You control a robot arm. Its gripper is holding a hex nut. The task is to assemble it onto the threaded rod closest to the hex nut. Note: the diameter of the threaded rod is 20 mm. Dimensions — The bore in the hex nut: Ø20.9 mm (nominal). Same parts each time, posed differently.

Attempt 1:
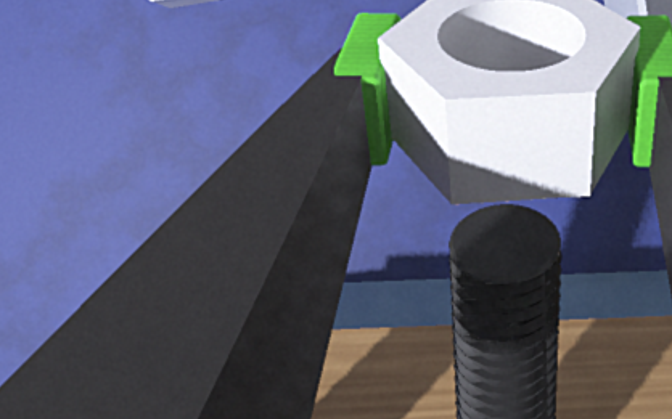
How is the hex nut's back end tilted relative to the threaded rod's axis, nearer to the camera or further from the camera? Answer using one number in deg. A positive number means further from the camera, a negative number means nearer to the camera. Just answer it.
-3

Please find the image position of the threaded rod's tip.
x=505, y=237

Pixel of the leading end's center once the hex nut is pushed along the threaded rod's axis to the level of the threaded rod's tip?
x=512, y=256

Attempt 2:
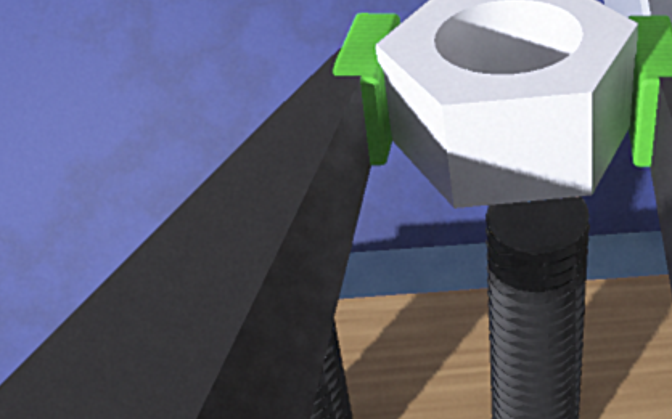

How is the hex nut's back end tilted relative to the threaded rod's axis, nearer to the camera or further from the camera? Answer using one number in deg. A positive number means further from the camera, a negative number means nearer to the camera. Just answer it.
-1

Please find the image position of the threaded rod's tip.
x=537, y=210

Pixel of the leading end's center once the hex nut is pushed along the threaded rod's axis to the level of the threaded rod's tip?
x=515, y=267
